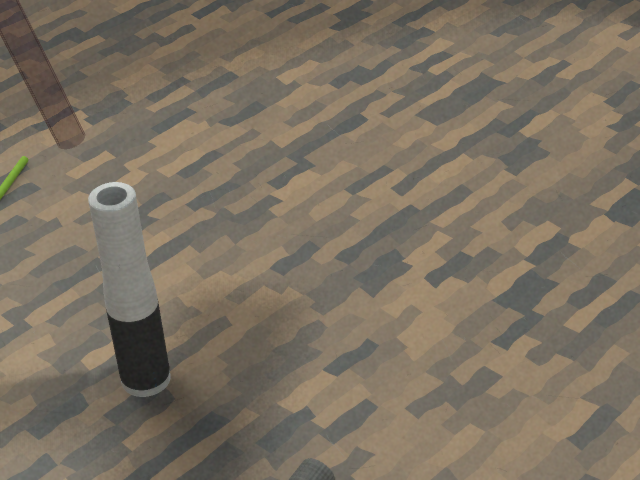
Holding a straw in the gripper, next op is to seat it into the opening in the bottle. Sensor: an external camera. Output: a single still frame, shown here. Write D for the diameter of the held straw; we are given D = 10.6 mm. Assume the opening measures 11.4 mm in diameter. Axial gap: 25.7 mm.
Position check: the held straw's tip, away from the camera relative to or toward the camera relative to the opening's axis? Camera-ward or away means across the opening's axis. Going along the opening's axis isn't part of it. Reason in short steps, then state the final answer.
Lower end at (71, 139), opening at (111, 195)
Gap along the axis ≈ 25.7 mm
Pushed straight in, it lands at (82, 195)
Its miss has a component of 5.2 px away from the camera
Scale that way ≈ 1.63 px/mm
Offset = 5.2 / 1.63 = 3.2 mm
Answer: away
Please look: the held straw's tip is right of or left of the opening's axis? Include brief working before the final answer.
Lower end at (71, 139), opening at (111, 195)
Gap along the axis ≈ 25.7 mm
Pushed straight in, it lands at (82, 195)
Its miss has a component of 28.4 px left
Scale that way ≈ 2.74 px/mm
Offset = 28.4 / 2.74 = 10.4 mm
Answer: left
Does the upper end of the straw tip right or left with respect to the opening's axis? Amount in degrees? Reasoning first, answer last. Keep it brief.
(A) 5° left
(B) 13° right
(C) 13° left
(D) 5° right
Lower end at (71, 139)
50 mm back along its center line: (13, 25)
If it were straight, that would be at (46, 17)
The difference has a component of 33.8 px left
At about 3.06 px/mm, that's 33.8 / 3.06 = 11.0 mm
Its upper end leans asin(11.0 / 50) = 13° that way, so its lower end points right
Answer: C
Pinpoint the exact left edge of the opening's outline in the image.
(96, 198)
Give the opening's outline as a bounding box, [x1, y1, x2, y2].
[96, 186, 127, 205]
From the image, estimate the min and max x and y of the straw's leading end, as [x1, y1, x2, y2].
[57, 129, 85, 149]
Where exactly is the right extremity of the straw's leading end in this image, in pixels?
(85, 134)
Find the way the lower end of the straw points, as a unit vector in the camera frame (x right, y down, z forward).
[0.25, 0.70, 0.67]
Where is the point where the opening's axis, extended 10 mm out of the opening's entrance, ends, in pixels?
(107, 174)
